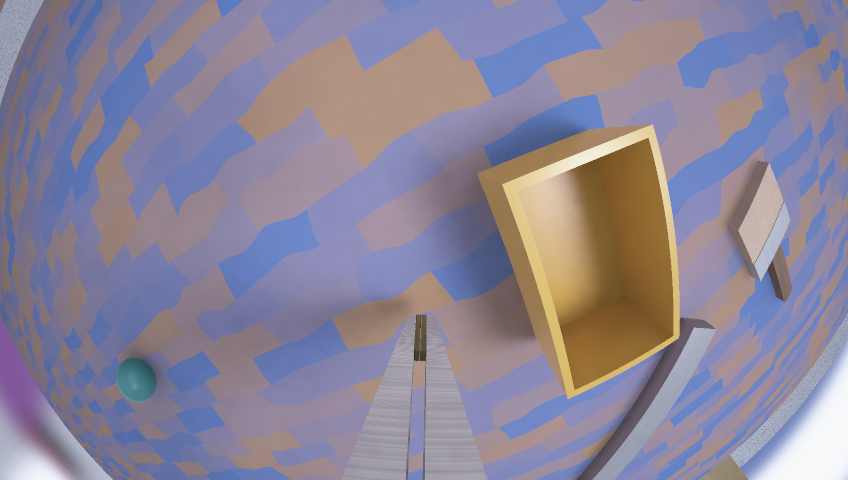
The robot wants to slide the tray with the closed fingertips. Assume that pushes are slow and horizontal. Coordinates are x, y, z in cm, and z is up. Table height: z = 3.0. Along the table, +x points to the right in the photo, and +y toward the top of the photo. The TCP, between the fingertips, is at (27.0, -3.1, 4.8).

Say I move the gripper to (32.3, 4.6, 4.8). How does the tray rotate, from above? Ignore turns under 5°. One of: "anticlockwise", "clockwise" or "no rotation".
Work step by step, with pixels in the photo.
The push goes from (421, 319) to (543, 158).
In the photo, it goes mostly up.
The center of mass is at (584, 254). Projected to the push's height, it's at (580, 252).
The push's line passes left of the center of mass.
Pushing up, left of the center of mass, turns it clockwise.
Answer: clockwise

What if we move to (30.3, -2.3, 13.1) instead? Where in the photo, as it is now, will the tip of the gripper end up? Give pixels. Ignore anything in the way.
(543, 443)

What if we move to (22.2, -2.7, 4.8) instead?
(324, 308)
